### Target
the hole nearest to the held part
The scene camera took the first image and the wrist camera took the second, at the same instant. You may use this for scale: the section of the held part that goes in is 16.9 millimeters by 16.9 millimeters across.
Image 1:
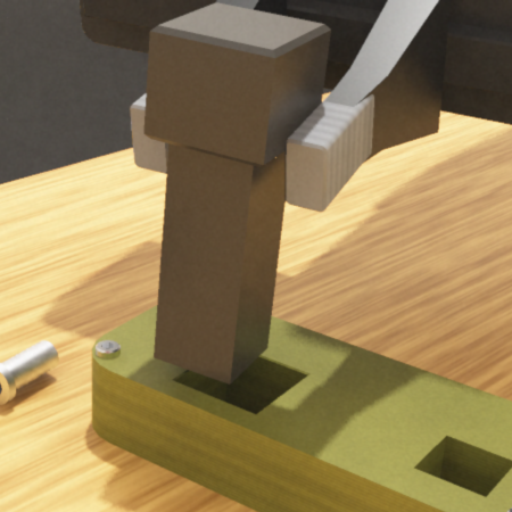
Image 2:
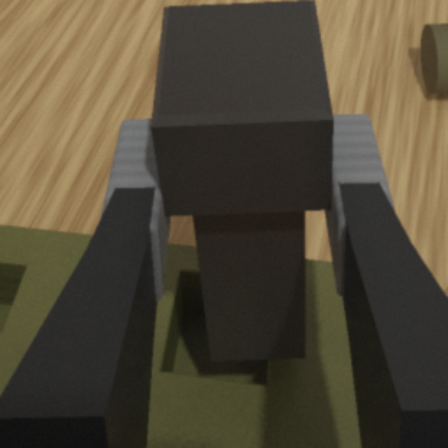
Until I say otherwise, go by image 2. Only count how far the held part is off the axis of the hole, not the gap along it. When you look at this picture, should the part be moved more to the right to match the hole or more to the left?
left
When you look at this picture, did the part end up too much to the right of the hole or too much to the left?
right
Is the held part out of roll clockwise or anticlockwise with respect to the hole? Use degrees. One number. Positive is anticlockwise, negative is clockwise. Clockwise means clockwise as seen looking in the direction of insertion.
8
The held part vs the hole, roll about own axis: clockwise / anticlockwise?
anticlockwise
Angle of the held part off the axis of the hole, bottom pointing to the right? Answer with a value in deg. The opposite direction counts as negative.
2
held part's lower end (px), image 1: (211, 352)
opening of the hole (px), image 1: (241, 376)
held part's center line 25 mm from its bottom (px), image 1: (222, 239)
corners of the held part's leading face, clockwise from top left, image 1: (153, 357), (194, 323), (267, 348), (230, 384)
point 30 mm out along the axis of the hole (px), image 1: (251, 238)
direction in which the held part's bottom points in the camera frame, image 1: [-0.07, 0.89, 0.45]
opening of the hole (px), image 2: (220, 323)
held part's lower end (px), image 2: (256, 312)
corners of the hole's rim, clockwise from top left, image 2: (179, 269), (274, 280), (266, 384), (160, 370)
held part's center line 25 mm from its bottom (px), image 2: (251, 231)
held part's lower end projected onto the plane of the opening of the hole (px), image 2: (256, 322)
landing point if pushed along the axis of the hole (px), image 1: (210, 367)
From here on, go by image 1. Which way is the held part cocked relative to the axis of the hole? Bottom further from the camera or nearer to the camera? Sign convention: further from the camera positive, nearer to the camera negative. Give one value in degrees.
1
